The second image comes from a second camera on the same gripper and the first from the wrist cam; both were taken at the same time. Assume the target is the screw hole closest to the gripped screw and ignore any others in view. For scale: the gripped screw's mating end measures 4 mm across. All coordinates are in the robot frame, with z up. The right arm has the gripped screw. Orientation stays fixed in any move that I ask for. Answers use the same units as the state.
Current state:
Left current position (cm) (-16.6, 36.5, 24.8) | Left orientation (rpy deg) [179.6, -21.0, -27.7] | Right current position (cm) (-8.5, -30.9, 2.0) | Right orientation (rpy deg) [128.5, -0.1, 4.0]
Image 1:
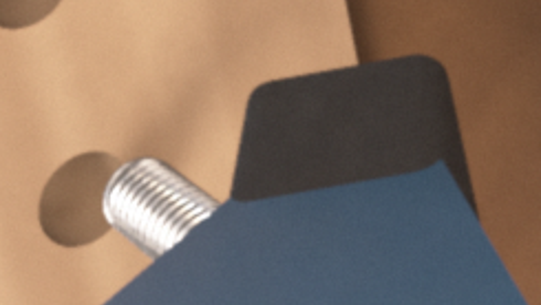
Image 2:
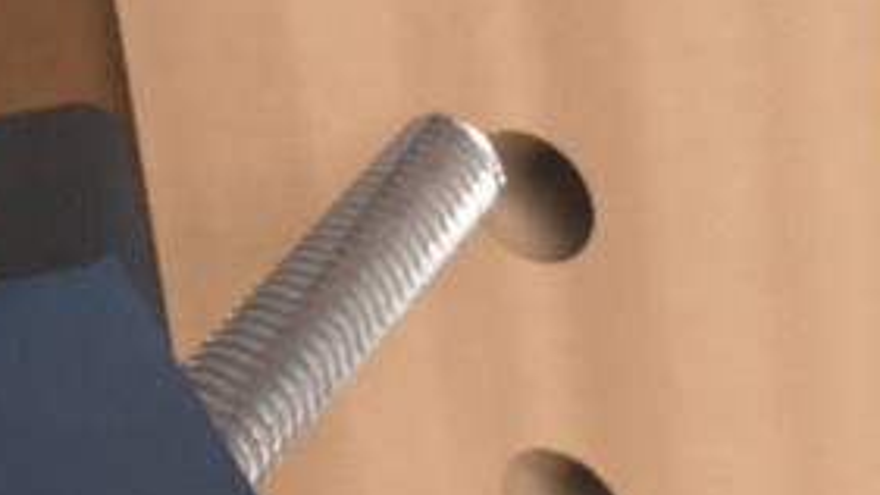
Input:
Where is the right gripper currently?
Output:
(-8.5, -30.9, 2.0)
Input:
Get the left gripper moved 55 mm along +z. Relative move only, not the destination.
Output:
(0.0, 0.0, 5.5)
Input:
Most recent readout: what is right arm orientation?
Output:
[128.5, -0.1, 4.0]
